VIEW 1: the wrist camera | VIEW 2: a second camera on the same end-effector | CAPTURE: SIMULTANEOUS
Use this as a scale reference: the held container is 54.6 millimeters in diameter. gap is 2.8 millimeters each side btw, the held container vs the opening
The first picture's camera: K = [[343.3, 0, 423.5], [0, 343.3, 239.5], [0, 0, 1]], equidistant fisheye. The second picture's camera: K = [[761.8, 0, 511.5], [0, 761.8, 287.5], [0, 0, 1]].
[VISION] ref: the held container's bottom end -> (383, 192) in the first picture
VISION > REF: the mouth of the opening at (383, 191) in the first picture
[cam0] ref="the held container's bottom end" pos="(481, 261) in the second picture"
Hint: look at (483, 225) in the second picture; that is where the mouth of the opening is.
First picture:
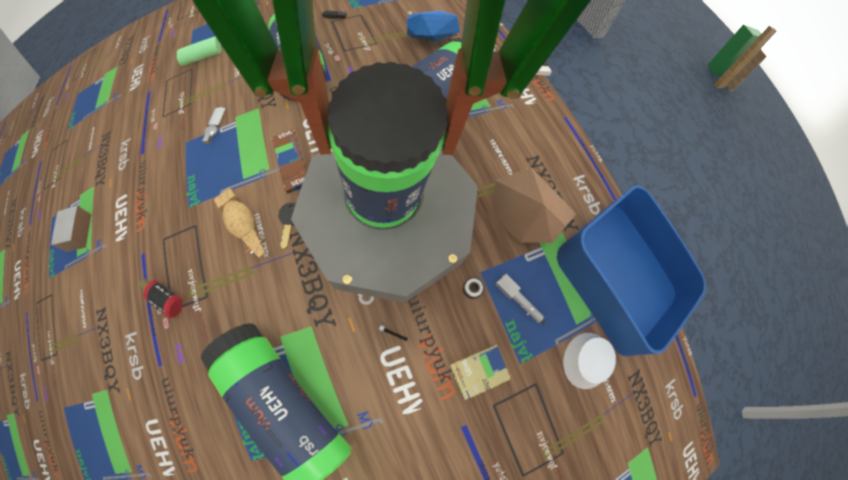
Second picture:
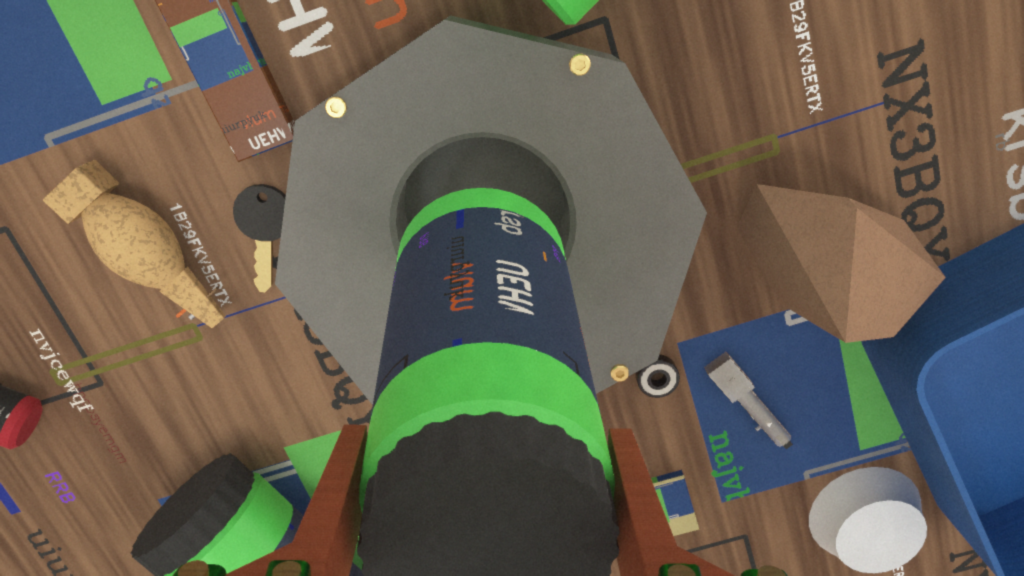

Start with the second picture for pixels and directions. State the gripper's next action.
Tilt the held container's tail end 2° to the left and 9° toward the viewer, pivoting on its leading end. Move the held container 7.8 mm toward the viewer. Then guide it straight in.
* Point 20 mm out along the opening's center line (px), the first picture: (383, 179)
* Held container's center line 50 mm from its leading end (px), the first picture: (384, 166)
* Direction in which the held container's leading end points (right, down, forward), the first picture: [-0.13, 0.17, 0.98]
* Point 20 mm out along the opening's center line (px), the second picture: (482, 244)
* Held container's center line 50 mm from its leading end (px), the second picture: (483, 350)
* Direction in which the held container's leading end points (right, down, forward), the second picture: [-0.05, -0.52, 0.85]
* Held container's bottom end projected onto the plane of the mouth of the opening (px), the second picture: (482, 247)
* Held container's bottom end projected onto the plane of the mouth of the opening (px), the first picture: (383, 200)

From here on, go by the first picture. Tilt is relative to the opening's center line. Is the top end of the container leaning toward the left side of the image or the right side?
Right side

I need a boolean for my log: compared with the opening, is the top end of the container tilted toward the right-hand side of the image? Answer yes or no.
yes
